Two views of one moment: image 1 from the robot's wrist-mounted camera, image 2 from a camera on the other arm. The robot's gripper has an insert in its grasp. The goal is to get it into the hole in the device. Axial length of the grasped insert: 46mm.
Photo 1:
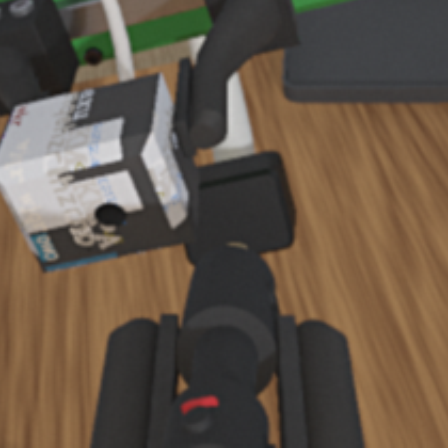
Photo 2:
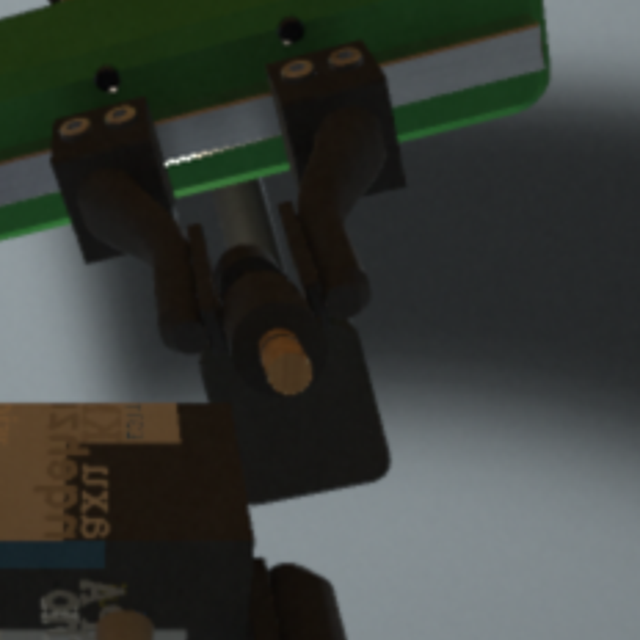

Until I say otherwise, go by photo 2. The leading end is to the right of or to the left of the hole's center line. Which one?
Right
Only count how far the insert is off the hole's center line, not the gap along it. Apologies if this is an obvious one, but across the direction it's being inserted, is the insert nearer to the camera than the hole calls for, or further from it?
nearer
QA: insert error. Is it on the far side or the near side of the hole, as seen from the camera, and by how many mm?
Near side, 1.2 mm
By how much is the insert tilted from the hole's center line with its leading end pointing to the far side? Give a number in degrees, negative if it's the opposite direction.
-21.6
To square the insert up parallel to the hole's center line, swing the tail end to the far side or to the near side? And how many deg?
Near side, 21.6°
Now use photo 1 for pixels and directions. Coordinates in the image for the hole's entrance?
(110, 214)
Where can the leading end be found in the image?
(235, 258)
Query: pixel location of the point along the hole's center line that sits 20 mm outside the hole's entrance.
(89, 323)
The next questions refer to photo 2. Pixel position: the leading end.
(290, 373)
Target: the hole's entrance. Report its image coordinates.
(119, 469)
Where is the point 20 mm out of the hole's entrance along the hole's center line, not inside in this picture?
(115, 345)
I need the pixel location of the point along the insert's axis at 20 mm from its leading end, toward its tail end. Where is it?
(267, 322)
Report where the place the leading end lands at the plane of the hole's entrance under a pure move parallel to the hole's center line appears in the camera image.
(307, 438)
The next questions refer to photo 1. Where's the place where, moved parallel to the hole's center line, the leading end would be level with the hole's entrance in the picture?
(235, 209)
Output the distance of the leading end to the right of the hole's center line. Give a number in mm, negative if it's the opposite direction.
19.3
